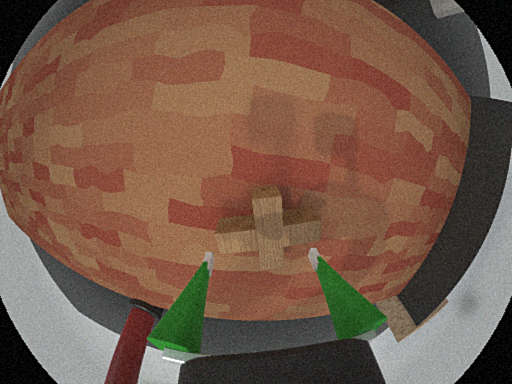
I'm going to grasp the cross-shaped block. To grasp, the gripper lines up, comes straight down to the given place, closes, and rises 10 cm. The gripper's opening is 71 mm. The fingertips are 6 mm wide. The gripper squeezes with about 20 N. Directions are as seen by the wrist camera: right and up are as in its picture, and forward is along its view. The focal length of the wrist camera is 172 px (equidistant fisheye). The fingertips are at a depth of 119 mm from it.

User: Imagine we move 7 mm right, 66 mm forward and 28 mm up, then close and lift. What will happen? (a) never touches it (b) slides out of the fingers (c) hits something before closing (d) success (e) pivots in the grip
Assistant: d

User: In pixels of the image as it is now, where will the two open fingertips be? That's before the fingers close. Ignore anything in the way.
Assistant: [233, 209] and [298, 208]
